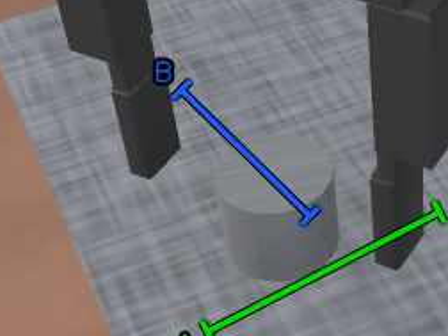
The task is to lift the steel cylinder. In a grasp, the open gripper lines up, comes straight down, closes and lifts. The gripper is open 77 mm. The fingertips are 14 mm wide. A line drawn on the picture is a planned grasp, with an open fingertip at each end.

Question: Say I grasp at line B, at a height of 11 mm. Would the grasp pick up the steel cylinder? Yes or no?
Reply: No
